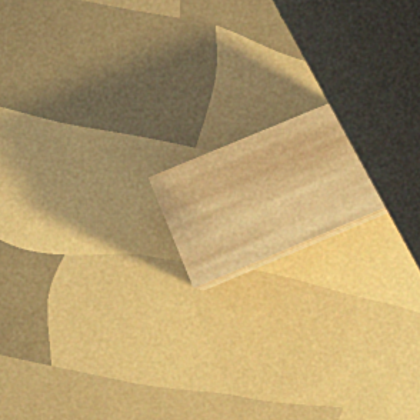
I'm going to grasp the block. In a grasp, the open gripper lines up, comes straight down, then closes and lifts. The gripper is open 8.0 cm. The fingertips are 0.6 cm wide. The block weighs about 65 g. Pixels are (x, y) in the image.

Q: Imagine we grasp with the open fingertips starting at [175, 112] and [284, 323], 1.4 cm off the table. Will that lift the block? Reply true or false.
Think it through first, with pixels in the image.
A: Way in: clear.
The fingers overlap it by 2.6 cm from their tips.
Width at the pads: 3.5 cm
Once gripped, the pads press on it about 5° from head-on.
Weight: about 65 g
Center of mass: [287, 193], 2.0 cm horizontally from the middle of where it's gripped
The pads can hold that.
Answer: true
